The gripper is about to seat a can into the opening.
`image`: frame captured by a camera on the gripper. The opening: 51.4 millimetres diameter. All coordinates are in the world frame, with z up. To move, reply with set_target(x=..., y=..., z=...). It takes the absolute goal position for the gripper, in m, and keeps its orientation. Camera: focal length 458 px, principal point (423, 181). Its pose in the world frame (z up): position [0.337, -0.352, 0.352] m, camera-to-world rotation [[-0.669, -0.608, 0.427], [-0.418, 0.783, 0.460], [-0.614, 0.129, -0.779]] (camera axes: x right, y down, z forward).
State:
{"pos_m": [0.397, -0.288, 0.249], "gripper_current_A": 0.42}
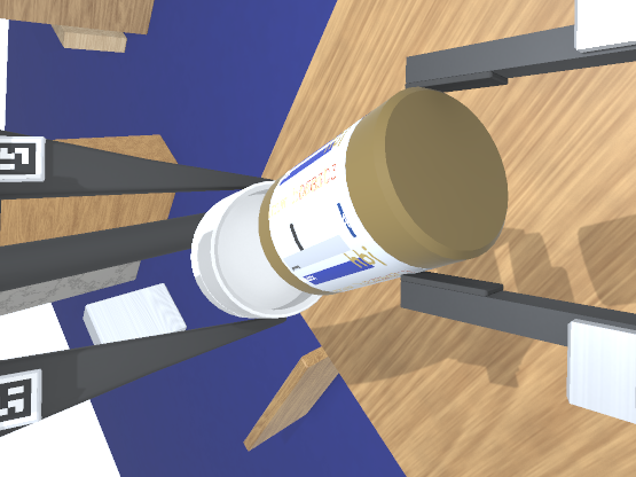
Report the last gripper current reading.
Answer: 0.42 A

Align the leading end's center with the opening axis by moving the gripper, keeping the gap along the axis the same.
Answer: set_target(x=0.395, y=-0.286, z=0.251)
